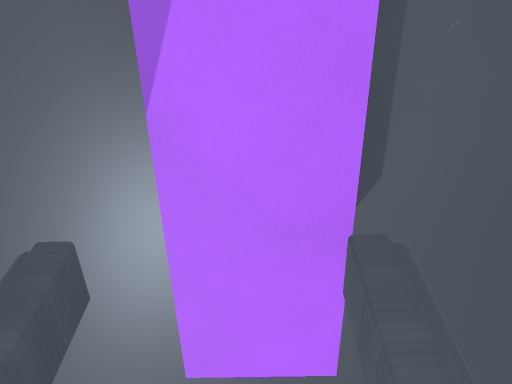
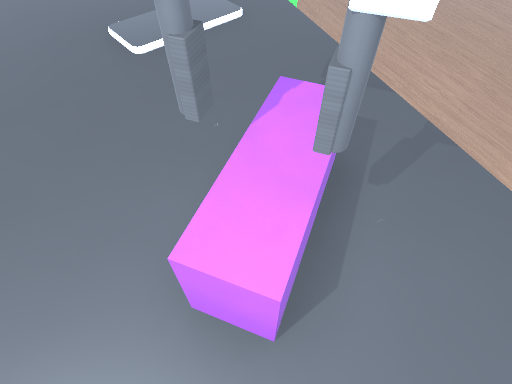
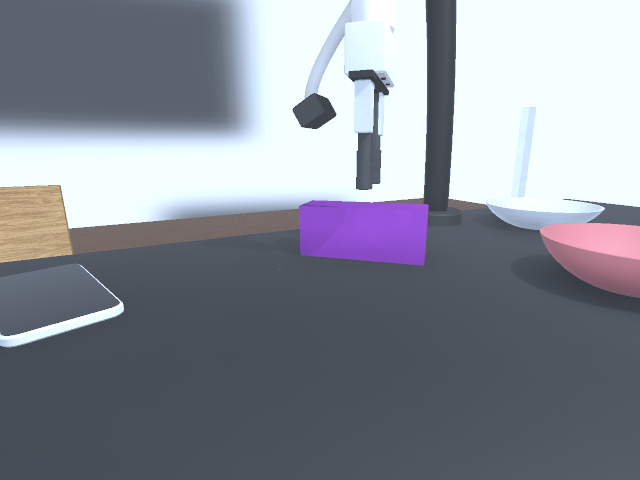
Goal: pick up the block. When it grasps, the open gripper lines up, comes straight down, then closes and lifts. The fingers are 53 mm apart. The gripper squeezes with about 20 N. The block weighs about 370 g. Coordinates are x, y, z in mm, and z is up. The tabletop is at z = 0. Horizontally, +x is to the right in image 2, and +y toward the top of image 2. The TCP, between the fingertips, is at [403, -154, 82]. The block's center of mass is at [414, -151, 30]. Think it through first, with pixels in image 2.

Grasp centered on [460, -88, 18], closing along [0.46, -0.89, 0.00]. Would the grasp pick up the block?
Open fingertips: [315, 115] and [357, 158]
Their height above the table: 18 mm
Way in: clear.
The fingers overlap it by 41 mm from their tips.
They meet a corner or a slope.
That's too steep for friction to hold.
Answer: No
